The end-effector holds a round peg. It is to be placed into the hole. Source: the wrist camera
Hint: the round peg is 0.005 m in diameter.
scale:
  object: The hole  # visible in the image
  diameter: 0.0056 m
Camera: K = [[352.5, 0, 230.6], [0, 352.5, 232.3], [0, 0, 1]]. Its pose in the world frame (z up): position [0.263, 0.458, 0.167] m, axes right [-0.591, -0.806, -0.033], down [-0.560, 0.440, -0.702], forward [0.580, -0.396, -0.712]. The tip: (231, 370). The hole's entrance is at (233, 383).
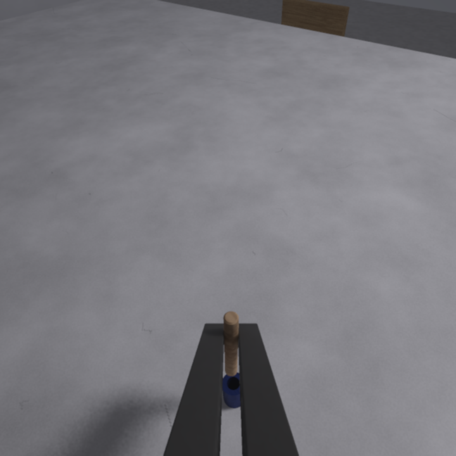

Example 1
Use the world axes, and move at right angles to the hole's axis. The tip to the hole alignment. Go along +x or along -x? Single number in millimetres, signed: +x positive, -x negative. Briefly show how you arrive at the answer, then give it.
Move right ≈ 0.6 mm, along [-0.53, -0.85, 0.00]
Move to the far side ≈ -0.1 mm, along [0.85, -0.53, 0.00]
x: 0.6 × -0.53 + -0.1 × 0.85 = -0.4 mm
=> -0.4
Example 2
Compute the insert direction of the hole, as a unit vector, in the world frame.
[0.00, 0.00, -1.00]
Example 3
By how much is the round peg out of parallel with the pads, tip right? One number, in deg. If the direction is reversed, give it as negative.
0
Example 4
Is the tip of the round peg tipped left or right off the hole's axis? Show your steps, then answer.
Tip at (231, 370)
30 mm back along its center line: (231, 333)
If it were straight, that would be at (228, 333)
The difference has a component of 2.9 px right
At about 2.95 px/mm, that's 2.9 / 2.95 = 1.0 mm
Its top leans asin(1.0 / 30) = 2° that way, so its tip points left
=> left
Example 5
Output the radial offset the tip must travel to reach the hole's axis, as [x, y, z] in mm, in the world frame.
[-0.4, -0.4, 0.0]
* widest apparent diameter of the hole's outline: 13 px
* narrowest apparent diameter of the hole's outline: 13 px
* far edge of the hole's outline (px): (232, 376)
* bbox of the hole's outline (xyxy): [226, 376, 239, 390]
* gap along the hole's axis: 12.6 mm
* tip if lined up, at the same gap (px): (232, 370)
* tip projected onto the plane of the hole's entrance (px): (232, 383)
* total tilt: 2°
